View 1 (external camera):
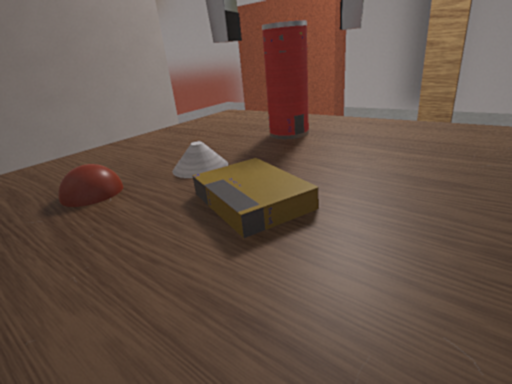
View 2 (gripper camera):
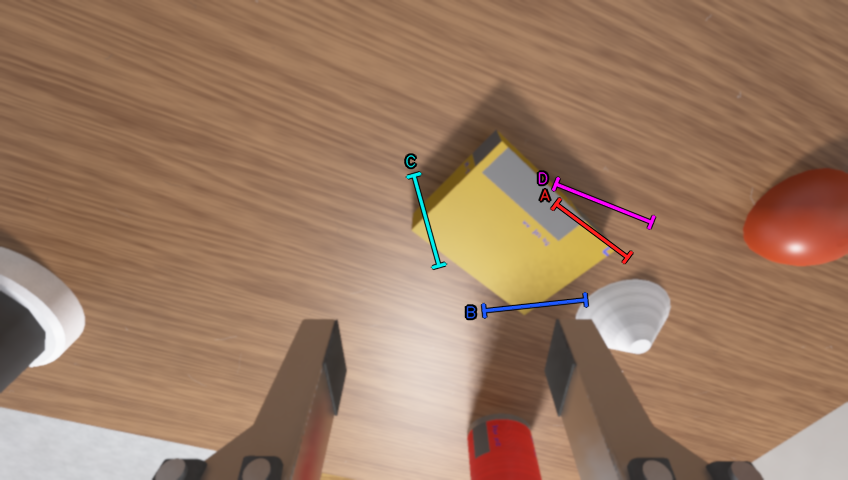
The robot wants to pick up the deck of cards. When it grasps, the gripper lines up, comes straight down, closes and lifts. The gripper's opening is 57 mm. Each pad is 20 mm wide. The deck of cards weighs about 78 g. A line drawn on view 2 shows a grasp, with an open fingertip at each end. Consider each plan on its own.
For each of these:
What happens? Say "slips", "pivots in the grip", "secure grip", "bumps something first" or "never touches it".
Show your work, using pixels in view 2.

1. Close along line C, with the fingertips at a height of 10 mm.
Open fingertips: (413, 175) and (438, 265)
Way in: clear.
The fingers overlap it by 8 mm from their tips.
They meet a corner or a slope.
That's too steep for friction to hold.
Answer: slips

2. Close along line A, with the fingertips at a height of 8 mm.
Open fingertips: (556, 204) and (627, 257)
Way in: a finger hits the deck of cards at (545, 226).
Answer: bumps something first
